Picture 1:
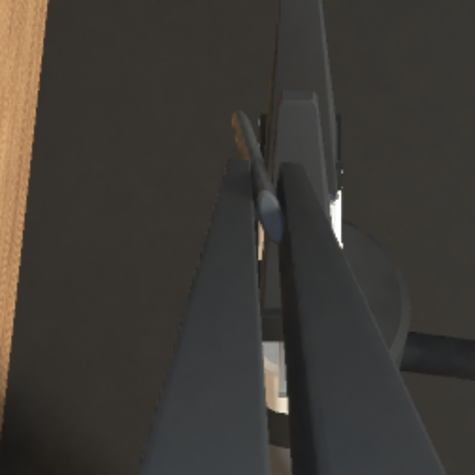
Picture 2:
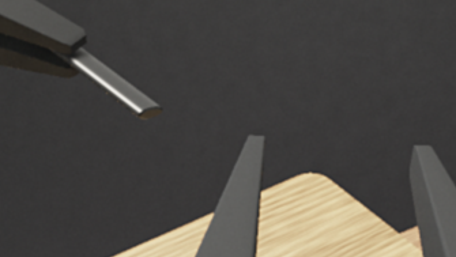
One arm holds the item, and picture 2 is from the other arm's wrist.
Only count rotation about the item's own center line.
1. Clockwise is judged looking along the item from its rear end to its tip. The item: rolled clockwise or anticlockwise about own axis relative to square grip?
anticlockwise
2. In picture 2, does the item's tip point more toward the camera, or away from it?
toward
